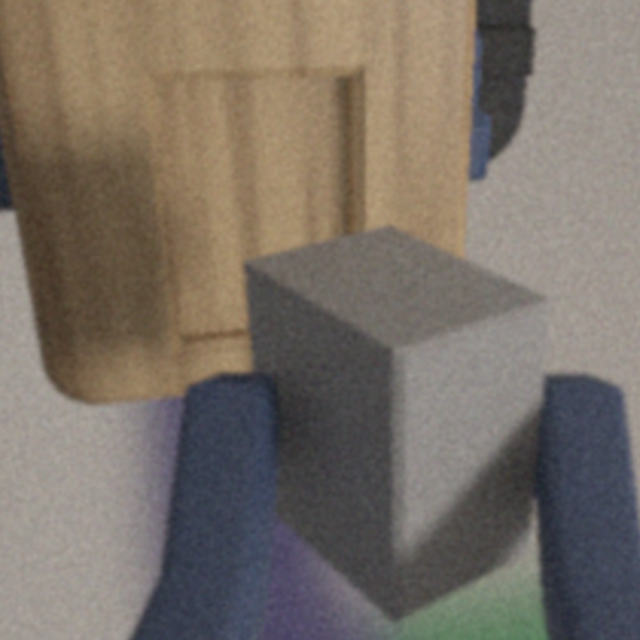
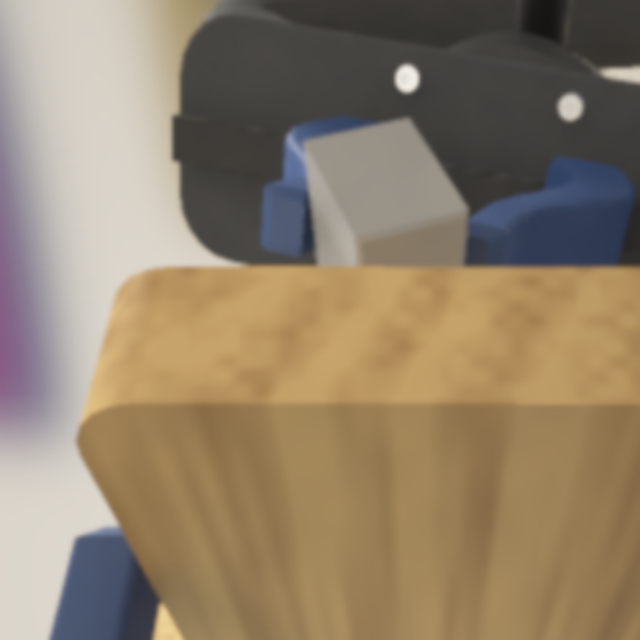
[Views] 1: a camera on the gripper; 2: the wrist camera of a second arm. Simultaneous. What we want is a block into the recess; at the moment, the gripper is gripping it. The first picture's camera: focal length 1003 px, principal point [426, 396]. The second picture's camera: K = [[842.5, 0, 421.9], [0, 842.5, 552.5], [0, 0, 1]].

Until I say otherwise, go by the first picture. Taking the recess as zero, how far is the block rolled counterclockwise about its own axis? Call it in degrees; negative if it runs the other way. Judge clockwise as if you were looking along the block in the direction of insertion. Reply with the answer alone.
1

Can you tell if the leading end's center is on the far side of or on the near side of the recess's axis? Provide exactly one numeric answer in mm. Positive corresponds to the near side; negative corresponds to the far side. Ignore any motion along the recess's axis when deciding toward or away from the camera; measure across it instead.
-3.7

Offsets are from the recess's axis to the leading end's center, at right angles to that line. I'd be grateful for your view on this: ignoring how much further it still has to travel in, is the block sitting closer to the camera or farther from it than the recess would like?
farther

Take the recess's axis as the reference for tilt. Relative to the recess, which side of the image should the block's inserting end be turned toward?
Right

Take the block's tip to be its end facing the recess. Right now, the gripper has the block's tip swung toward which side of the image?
Left

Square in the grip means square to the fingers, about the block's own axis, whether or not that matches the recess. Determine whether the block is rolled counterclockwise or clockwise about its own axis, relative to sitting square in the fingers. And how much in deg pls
0 degrees

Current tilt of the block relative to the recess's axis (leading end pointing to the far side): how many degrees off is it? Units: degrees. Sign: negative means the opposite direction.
-8

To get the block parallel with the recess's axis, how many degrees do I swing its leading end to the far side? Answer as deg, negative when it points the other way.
8
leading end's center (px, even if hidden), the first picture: [321, 364]
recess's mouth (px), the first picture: [265, 217]
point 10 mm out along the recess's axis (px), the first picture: [279, 247]
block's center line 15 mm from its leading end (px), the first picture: [420, 431]
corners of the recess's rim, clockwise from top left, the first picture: [156, 84], [354, 77], [356, 329], [183, 347]
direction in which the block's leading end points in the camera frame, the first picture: [-0.62, -0.39, 0.68]
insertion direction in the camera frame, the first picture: [-0.29, -0.47, 0.84]
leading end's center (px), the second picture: [413, 303]
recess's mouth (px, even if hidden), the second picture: [412, 473]
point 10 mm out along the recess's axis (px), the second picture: [413, 405]
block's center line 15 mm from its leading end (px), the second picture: [375, 235]
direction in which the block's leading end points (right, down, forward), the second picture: [0.37, 0.80, -0.48]
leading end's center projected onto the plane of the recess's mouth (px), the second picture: [411, 493]
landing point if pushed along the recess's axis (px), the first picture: [268, 249]

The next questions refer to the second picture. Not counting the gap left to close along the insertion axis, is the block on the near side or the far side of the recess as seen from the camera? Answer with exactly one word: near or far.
far
